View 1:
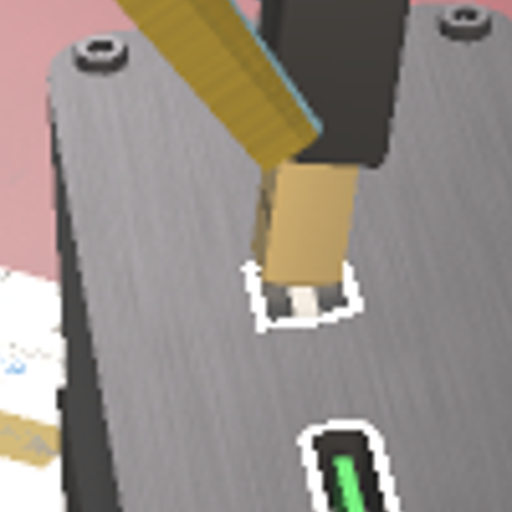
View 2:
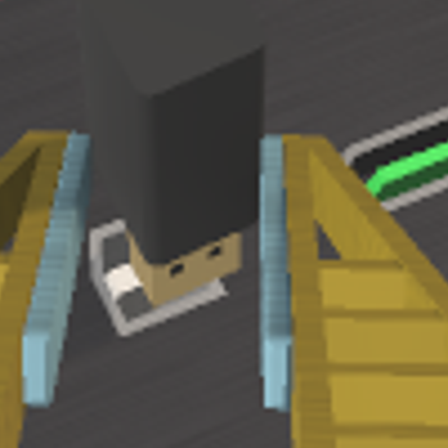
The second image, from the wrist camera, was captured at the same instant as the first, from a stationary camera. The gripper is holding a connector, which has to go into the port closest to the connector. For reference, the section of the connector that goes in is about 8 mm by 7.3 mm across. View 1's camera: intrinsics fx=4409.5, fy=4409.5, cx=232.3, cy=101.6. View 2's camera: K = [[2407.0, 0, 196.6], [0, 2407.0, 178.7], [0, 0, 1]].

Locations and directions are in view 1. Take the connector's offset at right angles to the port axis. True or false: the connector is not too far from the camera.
True
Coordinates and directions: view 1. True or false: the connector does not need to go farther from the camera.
False
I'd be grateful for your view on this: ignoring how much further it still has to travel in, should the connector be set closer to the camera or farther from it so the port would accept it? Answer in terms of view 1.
farther
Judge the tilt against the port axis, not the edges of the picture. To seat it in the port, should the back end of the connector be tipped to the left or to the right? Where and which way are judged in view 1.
left
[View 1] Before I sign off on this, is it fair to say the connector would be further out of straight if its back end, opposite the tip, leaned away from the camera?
Yes
